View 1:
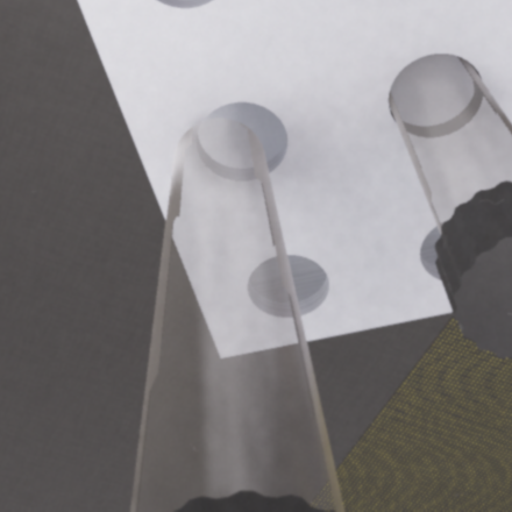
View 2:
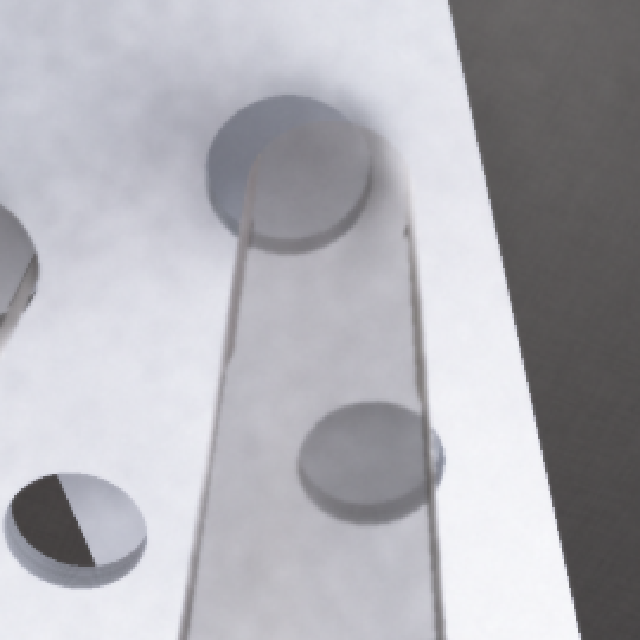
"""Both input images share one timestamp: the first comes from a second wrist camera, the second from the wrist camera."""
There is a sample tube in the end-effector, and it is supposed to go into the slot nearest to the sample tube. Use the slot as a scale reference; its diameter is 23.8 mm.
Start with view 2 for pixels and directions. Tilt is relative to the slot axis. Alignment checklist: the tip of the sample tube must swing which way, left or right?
left
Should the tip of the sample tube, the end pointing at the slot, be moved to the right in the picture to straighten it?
No
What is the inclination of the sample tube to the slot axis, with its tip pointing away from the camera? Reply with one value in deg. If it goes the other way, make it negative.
-10
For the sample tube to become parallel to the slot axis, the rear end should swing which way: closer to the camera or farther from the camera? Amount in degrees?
10 degrees closer
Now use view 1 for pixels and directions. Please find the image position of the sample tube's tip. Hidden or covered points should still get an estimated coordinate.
(219, 160)
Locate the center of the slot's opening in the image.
(242, 142)
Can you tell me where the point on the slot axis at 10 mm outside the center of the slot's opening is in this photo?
(242, 163)
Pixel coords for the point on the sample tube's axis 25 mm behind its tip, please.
(221, 202)
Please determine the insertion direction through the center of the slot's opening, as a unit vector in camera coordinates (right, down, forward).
[0.00, -0.45, 0.89]
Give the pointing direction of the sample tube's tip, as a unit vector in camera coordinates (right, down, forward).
[-0.05, -0.27, 0.96]
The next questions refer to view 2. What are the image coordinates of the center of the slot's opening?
(288, 177)
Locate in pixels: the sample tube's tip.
(330, 192)
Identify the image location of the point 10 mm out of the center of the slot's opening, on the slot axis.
(288, 202)
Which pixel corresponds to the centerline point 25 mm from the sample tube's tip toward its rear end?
(325, 301)
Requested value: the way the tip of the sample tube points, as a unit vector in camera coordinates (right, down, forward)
[0.05, -0.61, 0.79]
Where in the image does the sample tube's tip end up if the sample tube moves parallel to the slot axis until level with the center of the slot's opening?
(328, 173)
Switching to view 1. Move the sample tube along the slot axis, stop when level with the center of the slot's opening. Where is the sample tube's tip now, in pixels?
(220, 144)
